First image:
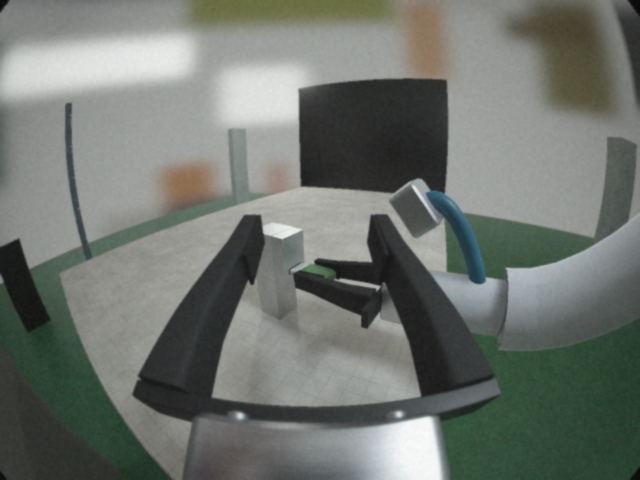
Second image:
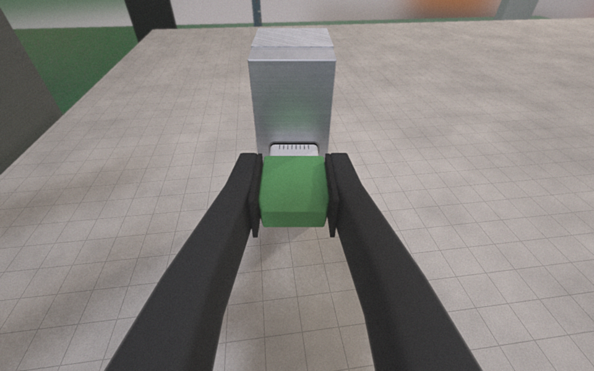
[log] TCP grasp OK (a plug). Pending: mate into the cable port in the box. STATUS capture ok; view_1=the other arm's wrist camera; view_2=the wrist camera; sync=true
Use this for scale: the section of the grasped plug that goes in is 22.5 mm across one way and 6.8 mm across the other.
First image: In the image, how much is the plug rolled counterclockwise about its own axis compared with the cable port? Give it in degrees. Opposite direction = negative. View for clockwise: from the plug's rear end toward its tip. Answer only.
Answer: 0
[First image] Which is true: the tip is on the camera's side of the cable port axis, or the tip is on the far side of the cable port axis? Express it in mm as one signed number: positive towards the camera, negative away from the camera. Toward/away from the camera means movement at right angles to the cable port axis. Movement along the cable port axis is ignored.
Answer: 0.0
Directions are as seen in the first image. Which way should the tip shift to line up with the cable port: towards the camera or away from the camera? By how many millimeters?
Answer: 0.0 mm
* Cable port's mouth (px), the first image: [295, 268]
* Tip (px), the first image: [296, 268]
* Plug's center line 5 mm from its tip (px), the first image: [300, 269]
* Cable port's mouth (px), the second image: [294, 149]
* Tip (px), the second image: [294, 150]
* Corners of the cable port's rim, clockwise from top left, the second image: [270, 142], [318, 142], [317, 155], [270, 155]
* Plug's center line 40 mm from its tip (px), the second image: [293, 210]
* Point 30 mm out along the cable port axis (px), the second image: [294, 190]
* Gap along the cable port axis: 1.2 mm
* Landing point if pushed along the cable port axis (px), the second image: [294, 149]
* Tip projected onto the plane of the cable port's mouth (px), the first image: [295, 268]
